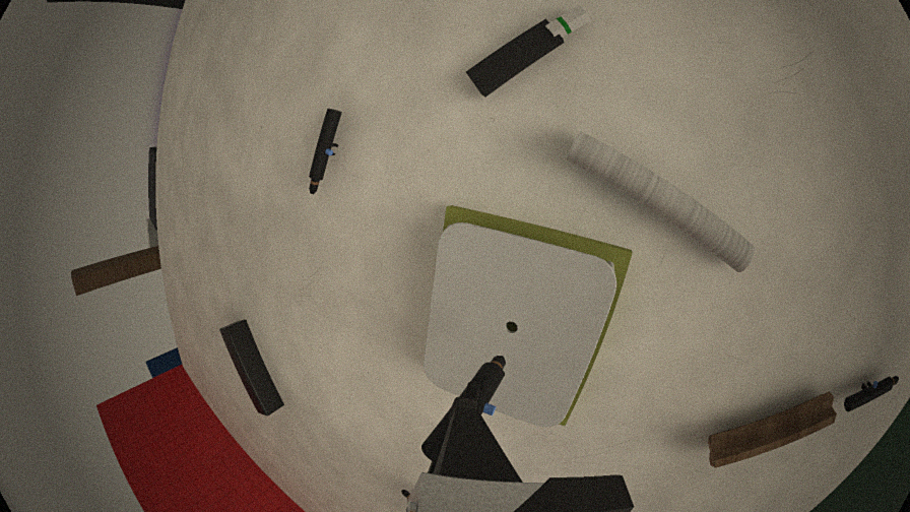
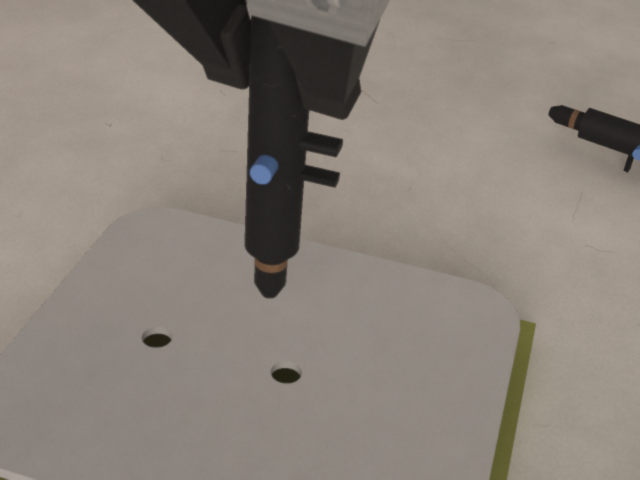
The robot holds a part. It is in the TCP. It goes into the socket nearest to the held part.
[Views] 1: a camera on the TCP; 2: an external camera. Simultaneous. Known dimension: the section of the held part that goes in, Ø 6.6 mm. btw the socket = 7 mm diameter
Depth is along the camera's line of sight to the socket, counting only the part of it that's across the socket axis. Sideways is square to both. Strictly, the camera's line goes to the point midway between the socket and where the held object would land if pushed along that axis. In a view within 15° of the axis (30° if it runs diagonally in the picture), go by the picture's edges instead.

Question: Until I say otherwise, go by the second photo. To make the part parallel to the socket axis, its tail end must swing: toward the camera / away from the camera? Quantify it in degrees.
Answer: 0°

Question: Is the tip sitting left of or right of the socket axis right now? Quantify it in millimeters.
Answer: left, 4.6 mm

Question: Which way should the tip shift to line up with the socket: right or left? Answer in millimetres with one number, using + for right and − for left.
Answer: 4.6

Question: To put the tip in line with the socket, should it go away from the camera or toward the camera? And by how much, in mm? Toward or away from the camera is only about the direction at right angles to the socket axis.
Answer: away, 1.9 mm

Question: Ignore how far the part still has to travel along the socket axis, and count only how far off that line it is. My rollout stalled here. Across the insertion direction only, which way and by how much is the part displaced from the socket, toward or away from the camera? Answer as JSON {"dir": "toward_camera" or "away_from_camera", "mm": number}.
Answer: {"dir": "toward_camera", "mm": 1.9}
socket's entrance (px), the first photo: [511, 327]
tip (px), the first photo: [501, 358]
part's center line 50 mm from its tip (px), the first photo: [454, 427]
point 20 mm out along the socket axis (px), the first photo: [499, 345]
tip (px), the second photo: [269, 293]
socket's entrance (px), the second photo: [286, 372]
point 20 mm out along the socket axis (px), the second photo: [290, 304]
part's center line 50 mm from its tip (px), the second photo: [280, 75]
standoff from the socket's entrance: 24.4 mm
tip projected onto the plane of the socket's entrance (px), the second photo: [265, 377]
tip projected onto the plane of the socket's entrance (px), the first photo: [515, 335]
